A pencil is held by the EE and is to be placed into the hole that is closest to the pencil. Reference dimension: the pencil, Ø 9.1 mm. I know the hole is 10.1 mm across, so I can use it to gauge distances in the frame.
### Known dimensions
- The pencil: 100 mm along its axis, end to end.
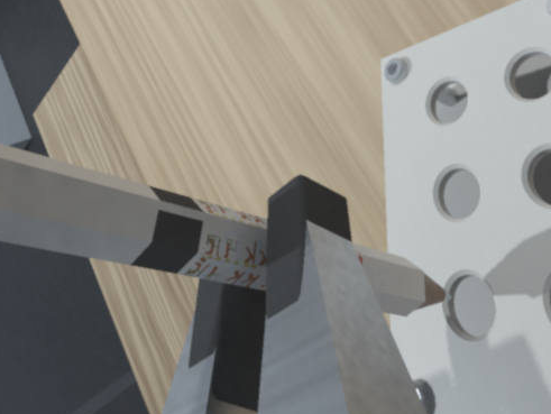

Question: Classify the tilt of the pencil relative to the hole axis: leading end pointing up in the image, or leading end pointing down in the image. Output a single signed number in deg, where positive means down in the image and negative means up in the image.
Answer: 1
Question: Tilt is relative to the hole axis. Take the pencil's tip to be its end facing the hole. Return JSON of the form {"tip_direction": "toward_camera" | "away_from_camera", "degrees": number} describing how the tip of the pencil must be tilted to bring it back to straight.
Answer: {"tip_direction": "toward_camera", "degrees": 3}
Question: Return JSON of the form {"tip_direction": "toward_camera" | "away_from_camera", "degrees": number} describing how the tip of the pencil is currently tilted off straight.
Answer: {"tip_direction": "away_from_camera", "degrees": 3}
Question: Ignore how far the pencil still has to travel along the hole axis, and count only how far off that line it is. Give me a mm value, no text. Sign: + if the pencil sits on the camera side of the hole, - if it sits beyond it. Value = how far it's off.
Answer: -2.0
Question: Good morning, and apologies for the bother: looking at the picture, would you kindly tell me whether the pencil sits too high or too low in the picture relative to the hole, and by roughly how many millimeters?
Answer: Too high, by 0.7 mm
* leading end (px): (449, 296)
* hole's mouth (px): (468, 304)
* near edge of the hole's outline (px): (493, 309)
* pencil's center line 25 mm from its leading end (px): (359, 275)
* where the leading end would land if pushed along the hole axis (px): (459, 298)
